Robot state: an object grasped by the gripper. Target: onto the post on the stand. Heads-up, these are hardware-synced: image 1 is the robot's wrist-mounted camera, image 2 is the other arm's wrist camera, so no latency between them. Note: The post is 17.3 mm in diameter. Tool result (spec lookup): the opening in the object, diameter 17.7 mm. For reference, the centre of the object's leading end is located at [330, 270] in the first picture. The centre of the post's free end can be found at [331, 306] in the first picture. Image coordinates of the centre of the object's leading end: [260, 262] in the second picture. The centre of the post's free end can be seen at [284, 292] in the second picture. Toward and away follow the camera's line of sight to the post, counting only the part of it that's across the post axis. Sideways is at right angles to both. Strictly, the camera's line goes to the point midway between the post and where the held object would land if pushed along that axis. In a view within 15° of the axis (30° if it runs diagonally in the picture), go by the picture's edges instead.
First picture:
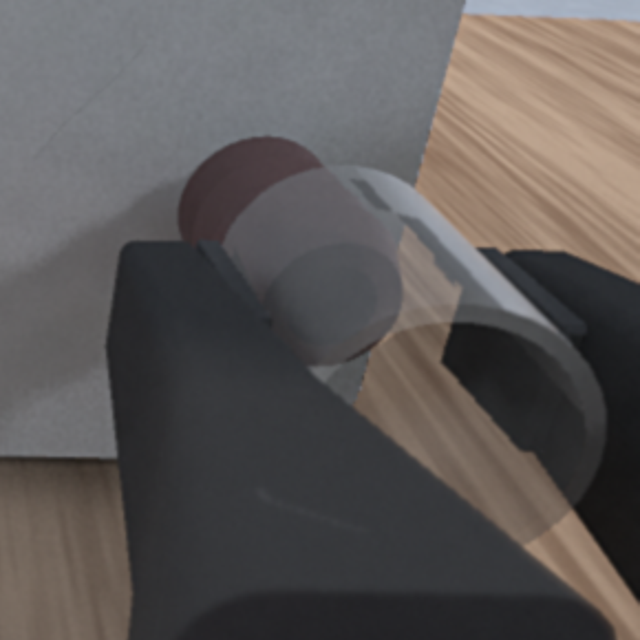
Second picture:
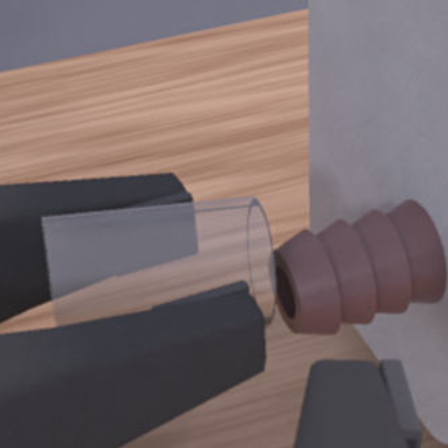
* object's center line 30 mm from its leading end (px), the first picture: [430, 429]
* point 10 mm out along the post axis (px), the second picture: [225, 310]
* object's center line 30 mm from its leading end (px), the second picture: [64, 284]
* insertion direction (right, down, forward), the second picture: [0.93, -0.30, 0.23]
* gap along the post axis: 3 mm
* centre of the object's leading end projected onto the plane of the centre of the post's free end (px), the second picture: [278, 257]
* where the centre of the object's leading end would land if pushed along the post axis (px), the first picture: [318, 257]

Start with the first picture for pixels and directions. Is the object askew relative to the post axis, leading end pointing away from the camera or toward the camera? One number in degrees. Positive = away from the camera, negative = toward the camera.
10

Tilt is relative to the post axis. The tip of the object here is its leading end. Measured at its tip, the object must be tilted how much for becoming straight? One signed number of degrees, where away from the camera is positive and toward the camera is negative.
-10°

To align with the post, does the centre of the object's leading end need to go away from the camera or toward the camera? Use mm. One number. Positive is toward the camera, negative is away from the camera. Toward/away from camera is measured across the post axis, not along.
-5

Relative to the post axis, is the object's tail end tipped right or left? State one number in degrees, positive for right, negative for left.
-3

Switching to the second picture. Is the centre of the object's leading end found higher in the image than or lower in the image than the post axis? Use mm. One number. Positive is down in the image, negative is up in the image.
-5
